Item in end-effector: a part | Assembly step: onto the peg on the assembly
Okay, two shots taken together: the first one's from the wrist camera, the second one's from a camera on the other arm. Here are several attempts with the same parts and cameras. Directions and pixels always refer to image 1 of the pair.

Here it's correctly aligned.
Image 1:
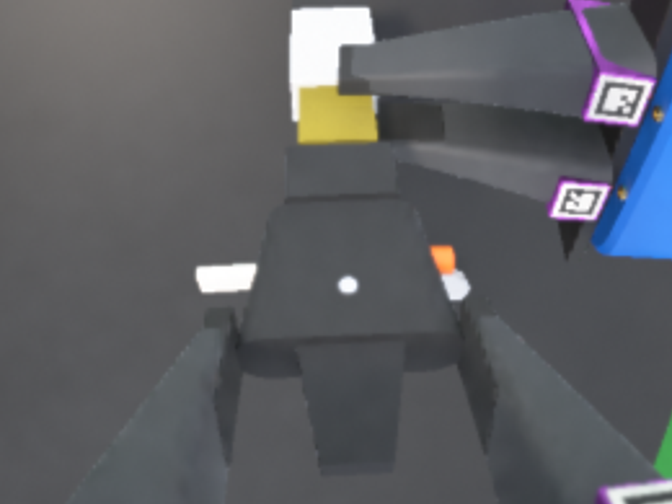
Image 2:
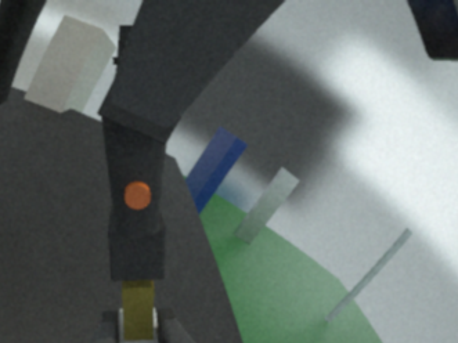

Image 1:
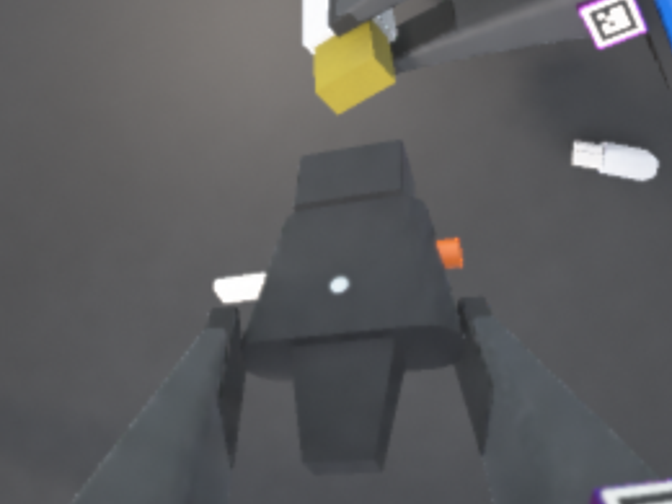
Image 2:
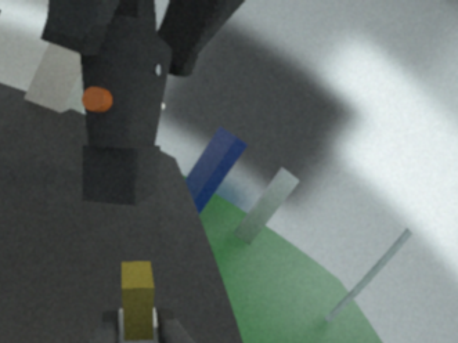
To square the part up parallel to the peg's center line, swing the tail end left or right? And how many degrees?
Right, 5°

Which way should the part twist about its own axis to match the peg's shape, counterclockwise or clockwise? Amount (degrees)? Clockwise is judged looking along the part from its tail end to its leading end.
Counterclockwise, 21°

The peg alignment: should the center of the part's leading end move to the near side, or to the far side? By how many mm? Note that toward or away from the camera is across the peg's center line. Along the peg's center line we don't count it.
Near side, 6.0 mm
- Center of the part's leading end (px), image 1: [358, 171]
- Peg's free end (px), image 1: [355, 86]
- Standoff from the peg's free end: 30.0 mm

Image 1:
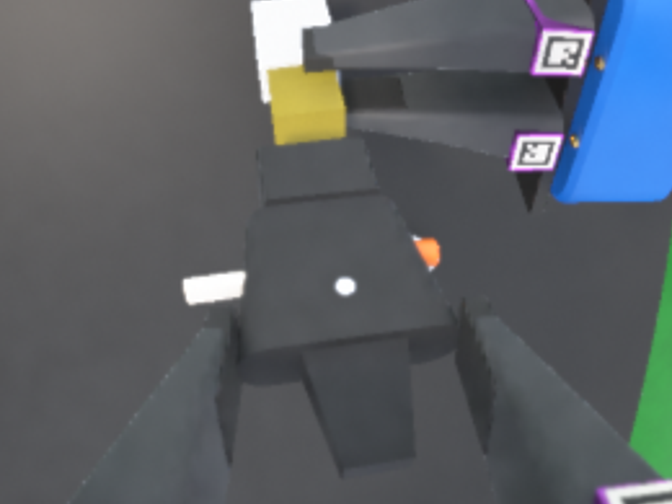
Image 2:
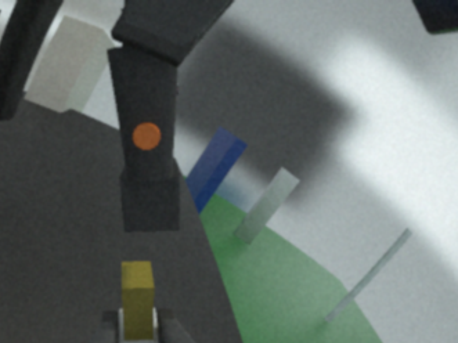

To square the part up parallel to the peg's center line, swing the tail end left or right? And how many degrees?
Left, 2°

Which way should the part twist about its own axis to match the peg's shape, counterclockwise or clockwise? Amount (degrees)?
Counterclockwise, 5°

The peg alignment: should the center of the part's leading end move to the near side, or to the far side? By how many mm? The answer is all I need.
Far side, 6.2 mm
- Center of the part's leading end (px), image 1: [309, 165]
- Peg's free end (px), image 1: [309, 127]
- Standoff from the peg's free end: 22.2 mm

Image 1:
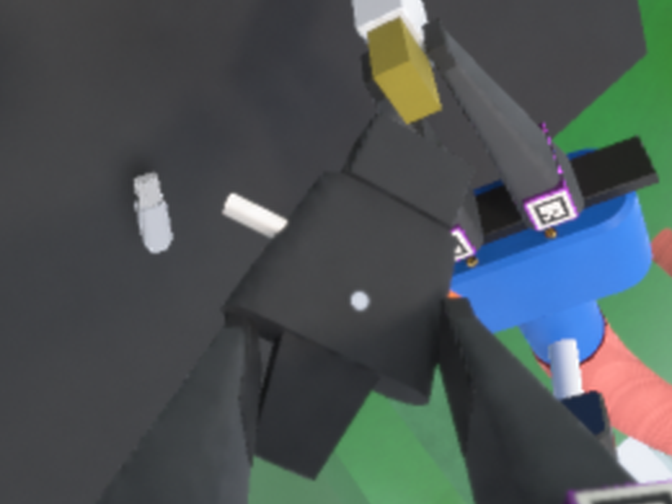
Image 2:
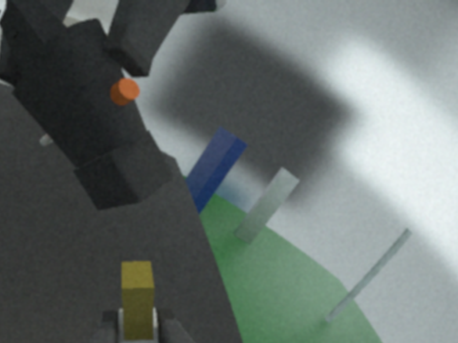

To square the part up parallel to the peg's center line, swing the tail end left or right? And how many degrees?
Right, 27°

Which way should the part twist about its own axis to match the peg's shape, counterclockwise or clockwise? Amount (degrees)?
Clockwise, 39°

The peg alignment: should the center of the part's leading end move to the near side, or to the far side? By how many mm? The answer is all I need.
Far side, 4.4 mm
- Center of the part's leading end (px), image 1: [413, 154]
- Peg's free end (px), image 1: [408, 93]
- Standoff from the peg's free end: 30.2 mm

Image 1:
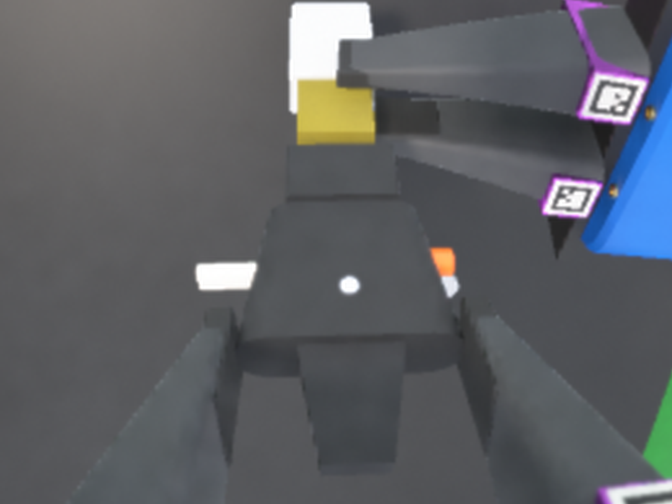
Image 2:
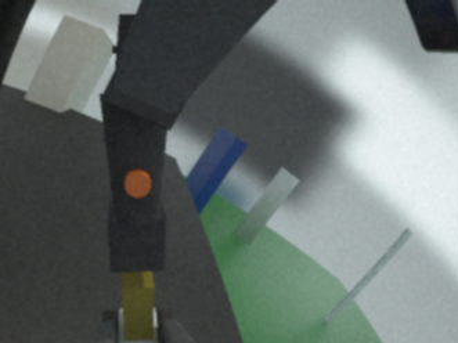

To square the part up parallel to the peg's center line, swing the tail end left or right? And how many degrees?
0°

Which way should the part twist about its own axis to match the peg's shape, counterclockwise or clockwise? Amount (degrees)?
0°

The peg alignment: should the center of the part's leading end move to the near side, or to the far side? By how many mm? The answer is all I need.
Far side, 0.1 mm
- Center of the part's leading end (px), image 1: [339, 167]
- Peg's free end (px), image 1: [335, 146]
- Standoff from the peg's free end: 8.5 mm

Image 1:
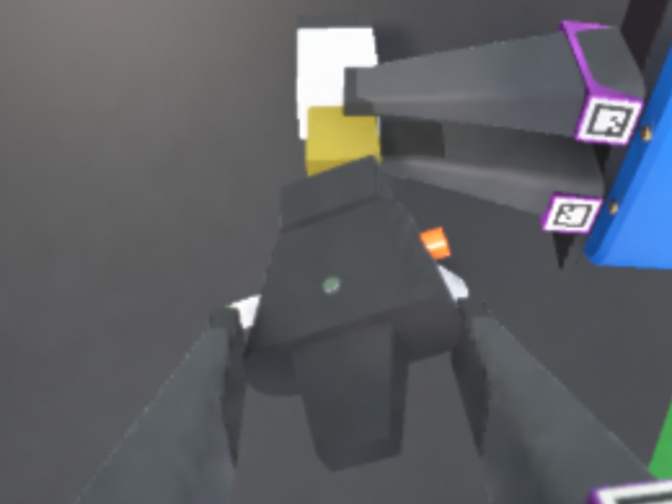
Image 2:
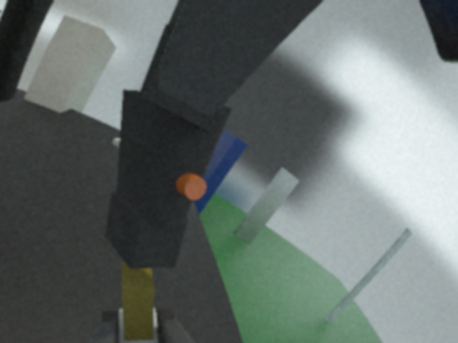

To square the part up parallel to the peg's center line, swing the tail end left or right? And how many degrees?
Left, 1°

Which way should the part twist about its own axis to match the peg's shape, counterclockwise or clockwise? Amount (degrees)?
Clockwise, 21°

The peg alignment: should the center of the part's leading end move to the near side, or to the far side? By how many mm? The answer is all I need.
Far side, 0.9 mm
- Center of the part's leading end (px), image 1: [338, 194]
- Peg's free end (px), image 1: [343, 173]
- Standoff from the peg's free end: 9.0 mm
